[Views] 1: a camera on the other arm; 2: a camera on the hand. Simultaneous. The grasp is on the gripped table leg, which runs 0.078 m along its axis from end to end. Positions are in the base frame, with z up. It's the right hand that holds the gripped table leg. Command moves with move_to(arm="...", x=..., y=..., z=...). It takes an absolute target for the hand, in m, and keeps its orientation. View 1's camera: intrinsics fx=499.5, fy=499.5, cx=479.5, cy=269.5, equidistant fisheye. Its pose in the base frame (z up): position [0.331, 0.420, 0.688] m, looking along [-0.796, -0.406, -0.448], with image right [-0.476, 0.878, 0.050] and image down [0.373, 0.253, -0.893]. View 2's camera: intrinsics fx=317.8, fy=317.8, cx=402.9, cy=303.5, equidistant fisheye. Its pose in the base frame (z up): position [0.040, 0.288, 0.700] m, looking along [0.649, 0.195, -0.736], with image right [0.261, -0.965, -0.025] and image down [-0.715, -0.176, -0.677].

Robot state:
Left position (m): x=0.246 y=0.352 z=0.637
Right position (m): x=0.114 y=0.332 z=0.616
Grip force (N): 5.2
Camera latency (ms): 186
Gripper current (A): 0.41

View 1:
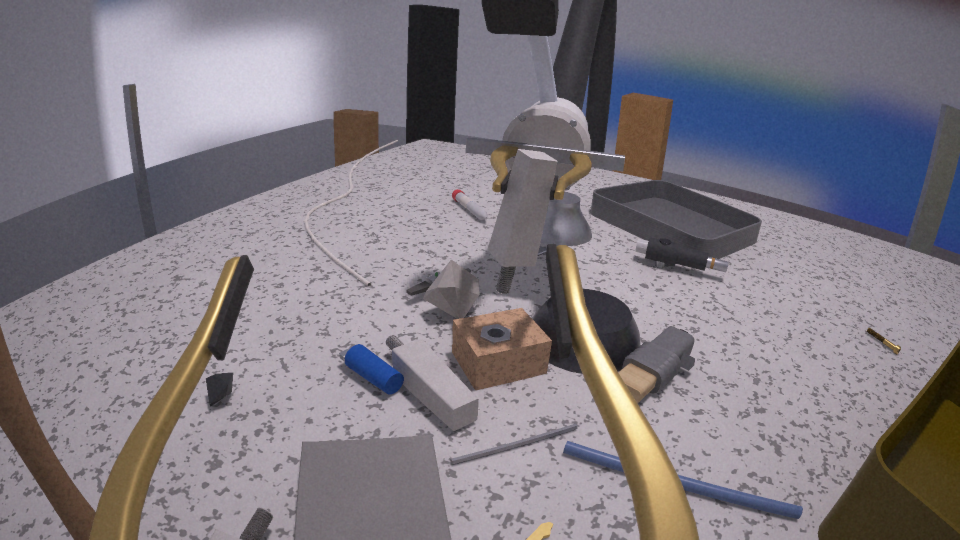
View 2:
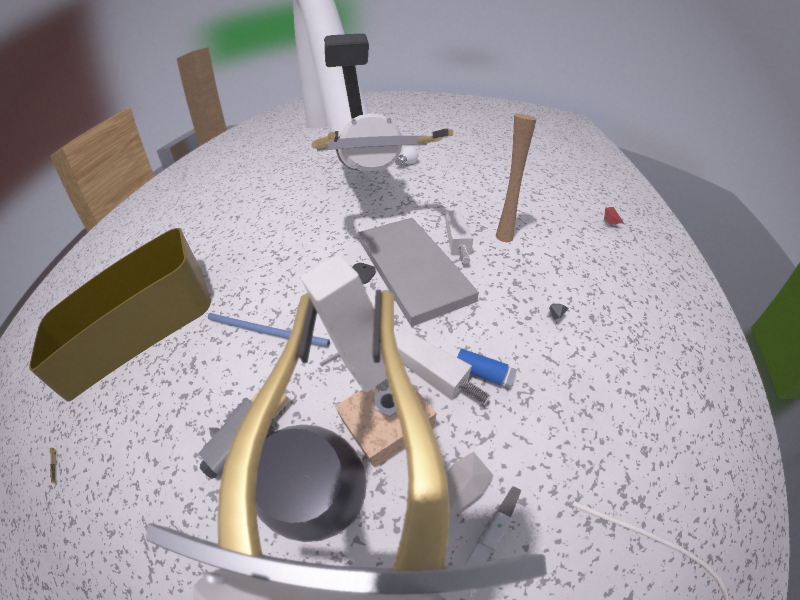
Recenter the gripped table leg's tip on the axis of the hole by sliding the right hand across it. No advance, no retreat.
move_to(arm="right", x=0.117, y=0.332, z=0.616)
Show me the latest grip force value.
5.2 N
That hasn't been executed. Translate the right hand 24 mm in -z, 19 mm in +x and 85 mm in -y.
move_to(arm="right", x=0.133, y=0.247, z=0.592)
